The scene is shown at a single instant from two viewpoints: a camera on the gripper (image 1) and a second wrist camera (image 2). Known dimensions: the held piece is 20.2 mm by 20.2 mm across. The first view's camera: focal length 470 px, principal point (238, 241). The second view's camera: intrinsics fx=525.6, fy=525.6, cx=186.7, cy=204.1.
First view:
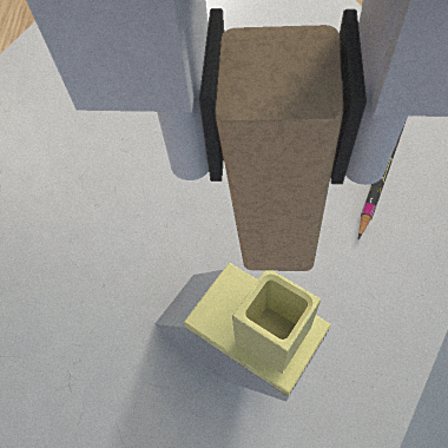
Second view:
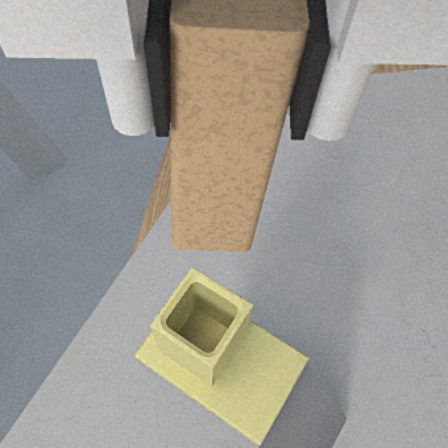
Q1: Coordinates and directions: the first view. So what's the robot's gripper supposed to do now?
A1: Tilt the held piece's tail end 2 deg right and 5 deg away from the camera, pivoting on its tip. Roll it 31 deg clockwise, as seen from its tail end. Move the held piece 2.1 mm right and 5.3 mm away from the camera. Then slide it straight in.
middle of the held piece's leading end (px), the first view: (278, 238)
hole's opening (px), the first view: (276, 307)
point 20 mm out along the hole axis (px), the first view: (279, 289)
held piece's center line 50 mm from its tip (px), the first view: (278, 134)
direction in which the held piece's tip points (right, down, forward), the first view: [0.08, 0.40, 0.91]
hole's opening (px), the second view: (202, 314)
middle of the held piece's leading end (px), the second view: (212, 216)
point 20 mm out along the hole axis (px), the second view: (201, 297)
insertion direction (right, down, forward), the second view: [0.03, 0.47, 0.88]
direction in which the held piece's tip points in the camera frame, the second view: [-0.02, 0.54, 0.84]
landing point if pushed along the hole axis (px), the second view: (209, 301)
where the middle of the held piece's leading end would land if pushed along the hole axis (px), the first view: (270, 318)

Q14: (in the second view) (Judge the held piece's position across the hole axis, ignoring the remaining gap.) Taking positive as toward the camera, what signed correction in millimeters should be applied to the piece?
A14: +5.0 mm
